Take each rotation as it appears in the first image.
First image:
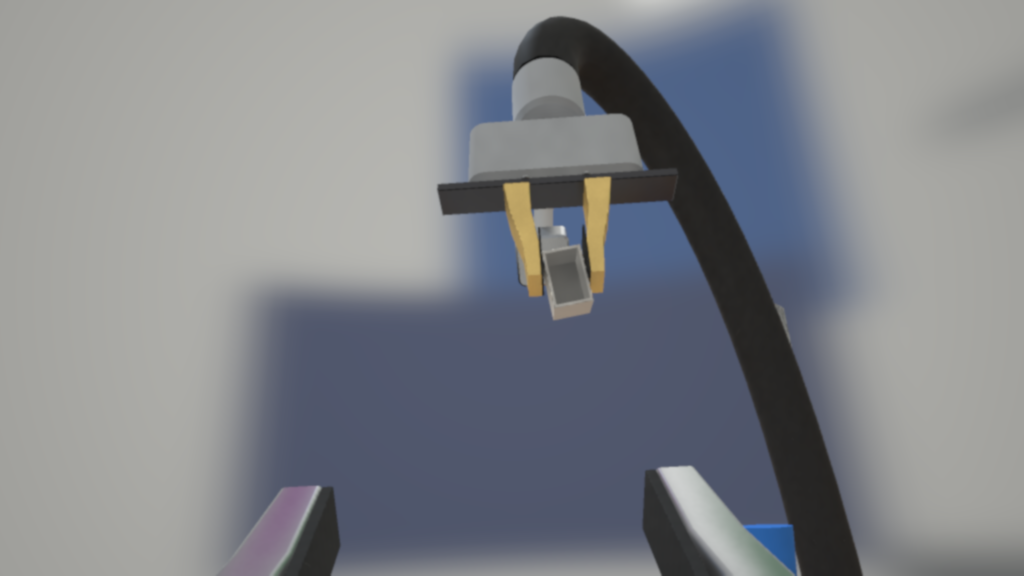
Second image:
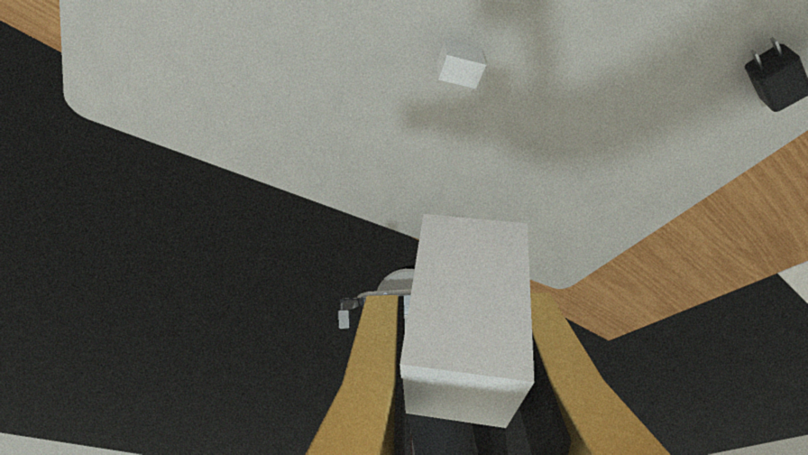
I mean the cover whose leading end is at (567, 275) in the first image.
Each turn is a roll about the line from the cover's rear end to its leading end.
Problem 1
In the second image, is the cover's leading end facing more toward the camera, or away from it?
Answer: Away

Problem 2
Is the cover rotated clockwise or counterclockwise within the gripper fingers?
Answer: Counterclockwise

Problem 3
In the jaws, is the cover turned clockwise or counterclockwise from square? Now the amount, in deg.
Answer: Counterclockwise, 8.5°
